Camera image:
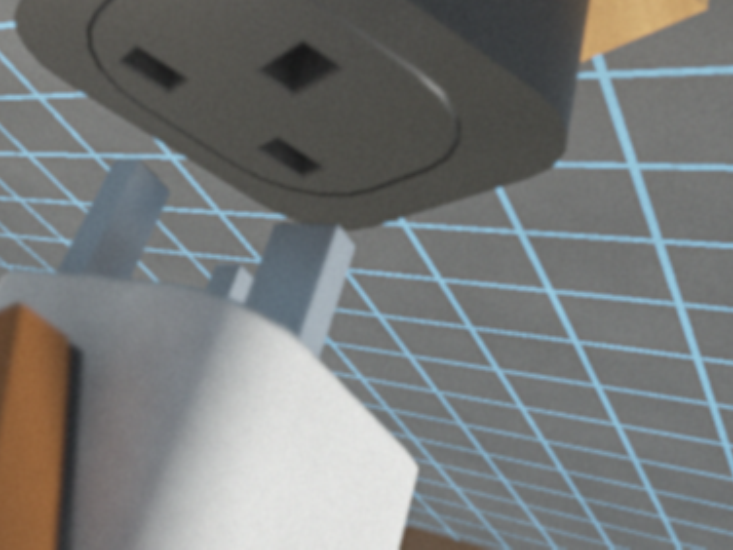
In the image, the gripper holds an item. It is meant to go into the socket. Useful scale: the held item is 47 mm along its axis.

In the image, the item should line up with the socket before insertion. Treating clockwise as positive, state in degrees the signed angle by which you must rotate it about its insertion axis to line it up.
-24°
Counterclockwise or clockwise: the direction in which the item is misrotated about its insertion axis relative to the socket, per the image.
clockwise
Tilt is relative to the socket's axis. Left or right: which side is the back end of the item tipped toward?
Left
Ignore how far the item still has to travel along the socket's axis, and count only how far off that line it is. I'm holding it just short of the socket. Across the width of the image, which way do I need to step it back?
To the left.
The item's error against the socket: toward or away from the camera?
Away
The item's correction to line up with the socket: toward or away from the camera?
Toward
